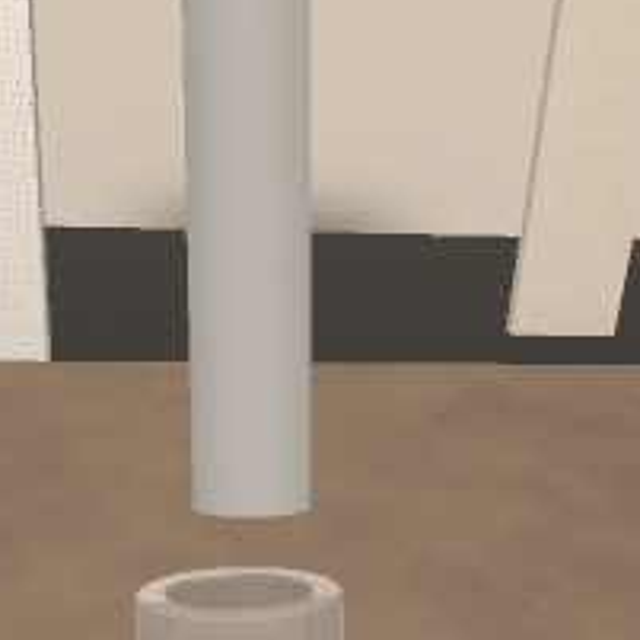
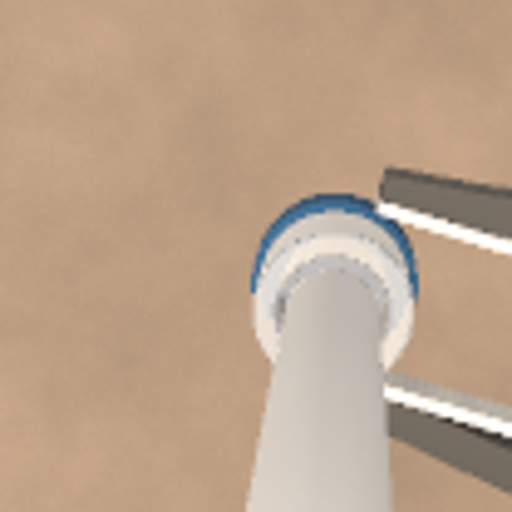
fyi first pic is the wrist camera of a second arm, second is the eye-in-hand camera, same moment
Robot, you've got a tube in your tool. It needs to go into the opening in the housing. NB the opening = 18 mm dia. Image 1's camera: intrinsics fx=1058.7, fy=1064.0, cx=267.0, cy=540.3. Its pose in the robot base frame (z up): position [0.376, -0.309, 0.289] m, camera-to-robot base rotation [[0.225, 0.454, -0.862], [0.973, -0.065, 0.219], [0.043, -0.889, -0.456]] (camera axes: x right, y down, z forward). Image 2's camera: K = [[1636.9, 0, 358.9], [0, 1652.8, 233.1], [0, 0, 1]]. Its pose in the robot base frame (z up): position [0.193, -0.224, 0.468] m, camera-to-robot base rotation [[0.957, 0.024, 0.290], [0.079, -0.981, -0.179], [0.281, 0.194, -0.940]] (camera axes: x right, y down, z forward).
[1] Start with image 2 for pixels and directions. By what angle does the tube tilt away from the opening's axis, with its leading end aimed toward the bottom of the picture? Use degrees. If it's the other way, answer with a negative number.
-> 1
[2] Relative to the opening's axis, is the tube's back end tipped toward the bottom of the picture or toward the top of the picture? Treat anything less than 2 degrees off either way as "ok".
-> ok
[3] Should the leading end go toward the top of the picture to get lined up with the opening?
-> No
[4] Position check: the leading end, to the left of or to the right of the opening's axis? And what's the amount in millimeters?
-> 0.0 mm
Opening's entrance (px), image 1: [239, 589]
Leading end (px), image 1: [252, 506]
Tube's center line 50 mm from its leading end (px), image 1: [247, 69]
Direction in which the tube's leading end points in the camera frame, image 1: [0.01, 0.98, 0.19]
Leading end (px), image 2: [332, 315]
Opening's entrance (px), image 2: [333, 312]
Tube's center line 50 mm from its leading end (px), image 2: [326, 403]
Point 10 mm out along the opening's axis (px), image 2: [332, 327]
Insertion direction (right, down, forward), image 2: [0.00, -0.18, 0.98]
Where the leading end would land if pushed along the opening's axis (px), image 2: [332, 300]
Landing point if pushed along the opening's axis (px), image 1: [254, 588]
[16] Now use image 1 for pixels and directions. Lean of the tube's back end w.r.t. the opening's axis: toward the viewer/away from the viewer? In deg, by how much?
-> 0 degrees
